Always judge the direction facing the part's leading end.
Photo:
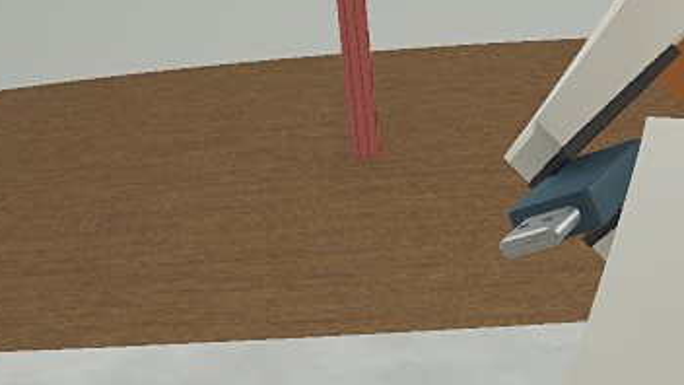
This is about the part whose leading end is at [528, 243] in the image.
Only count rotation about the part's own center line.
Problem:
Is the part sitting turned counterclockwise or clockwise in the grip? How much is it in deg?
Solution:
24° clockwise
